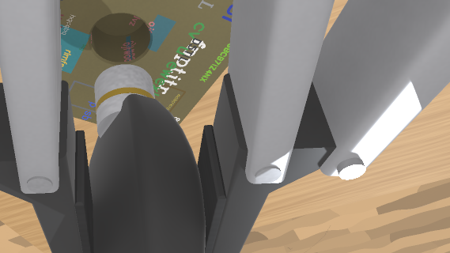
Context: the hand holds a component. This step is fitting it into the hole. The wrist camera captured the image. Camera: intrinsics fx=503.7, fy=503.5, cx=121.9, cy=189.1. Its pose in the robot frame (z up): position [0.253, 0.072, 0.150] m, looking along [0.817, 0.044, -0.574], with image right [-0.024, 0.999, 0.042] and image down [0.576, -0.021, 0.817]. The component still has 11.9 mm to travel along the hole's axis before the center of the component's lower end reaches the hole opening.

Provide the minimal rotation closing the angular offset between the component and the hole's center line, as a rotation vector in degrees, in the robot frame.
[2, -5, 0]
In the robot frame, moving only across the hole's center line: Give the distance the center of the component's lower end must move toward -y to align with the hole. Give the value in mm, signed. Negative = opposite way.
0.5
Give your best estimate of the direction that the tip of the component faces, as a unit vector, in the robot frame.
[-0.10, -0.04, -0.99]
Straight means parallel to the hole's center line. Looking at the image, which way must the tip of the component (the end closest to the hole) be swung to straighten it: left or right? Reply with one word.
right
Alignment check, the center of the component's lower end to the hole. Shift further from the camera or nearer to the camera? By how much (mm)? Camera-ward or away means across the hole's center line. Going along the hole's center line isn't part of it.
Nearer, 6.9 mm
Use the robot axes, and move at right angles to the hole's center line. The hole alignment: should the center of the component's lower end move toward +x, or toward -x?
-x
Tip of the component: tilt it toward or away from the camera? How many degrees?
Away, 6°
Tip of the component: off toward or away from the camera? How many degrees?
Toward, 6°
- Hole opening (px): [120, 40]
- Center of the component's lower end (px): [123, 84]
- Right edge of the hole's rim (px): [150, 38]
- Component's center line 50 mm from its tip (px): [139, 233]
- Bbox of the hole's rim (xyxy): [90, 14, 150, 63]
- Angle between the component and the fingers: 95°
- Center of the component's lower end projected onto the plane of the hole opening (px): [121, 57]
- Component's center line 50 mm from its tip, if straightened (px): [132, 225]
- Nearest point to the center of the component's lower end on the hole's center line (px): [122, 66]
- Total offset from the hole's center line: 6.9 mm
